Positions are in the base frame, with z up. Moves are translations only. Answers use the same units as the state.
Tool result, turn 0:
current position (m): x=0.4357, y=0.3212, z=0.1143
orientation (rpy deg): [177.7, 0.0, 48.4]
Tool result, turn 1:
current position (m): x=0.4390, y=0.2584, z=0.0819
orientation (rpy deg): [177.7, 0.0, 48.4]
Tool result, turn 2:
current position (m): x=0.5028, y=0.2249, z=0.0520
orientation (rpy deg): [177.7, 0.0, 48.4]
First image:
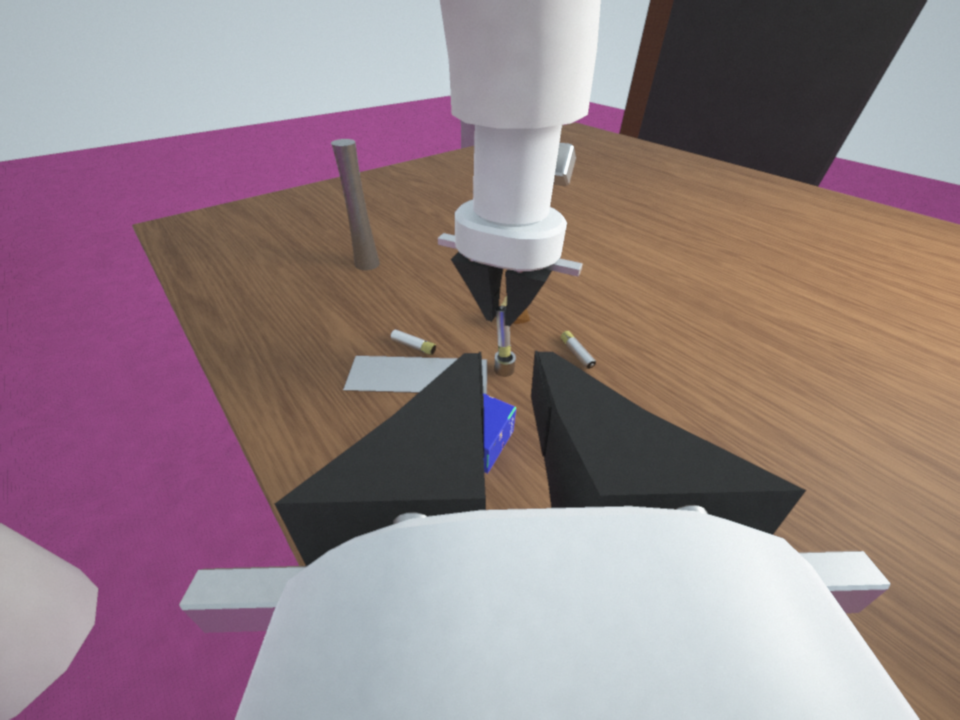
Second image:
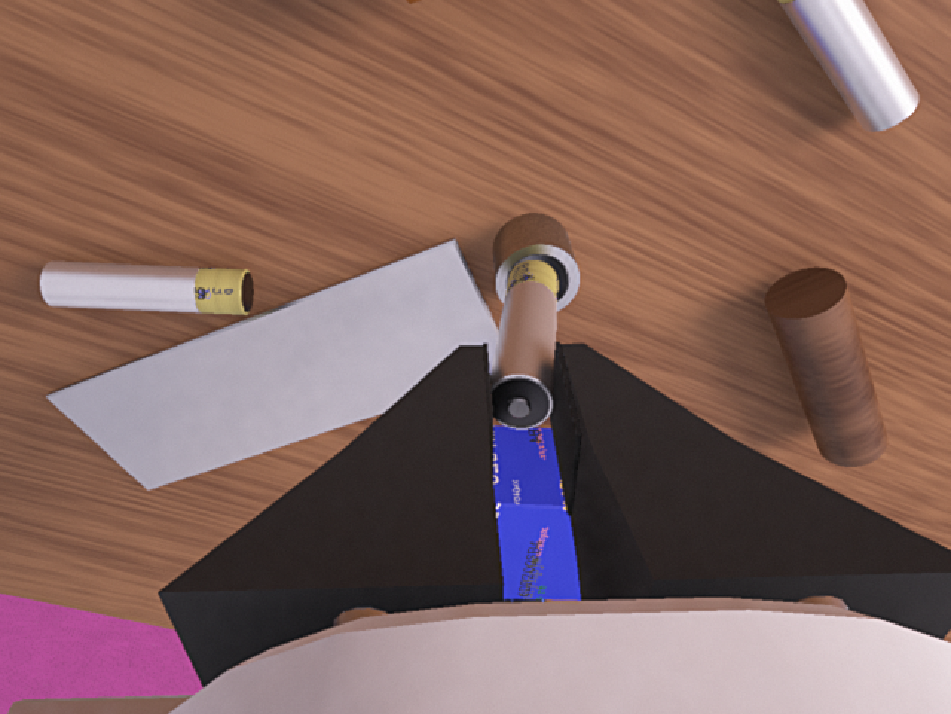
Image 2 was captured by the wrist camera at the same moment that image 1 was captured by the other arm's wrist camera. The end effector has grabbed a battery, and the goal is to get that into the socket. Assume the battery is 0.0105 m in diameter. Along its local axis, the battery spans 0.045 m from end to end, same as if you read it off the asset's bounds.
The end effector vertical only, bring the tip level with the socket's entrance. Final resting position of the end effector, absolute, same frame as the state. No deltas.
x=0.5028, y=0.2249, z=0.0500
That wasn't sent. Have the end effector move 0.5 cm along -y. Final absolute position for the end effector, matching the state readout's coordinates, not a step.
x=0.5028, y=0.2199, z=0.0520
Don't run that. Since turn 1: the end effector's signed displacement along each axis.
x=0.0638, y=-0.0335, z=-0.0299
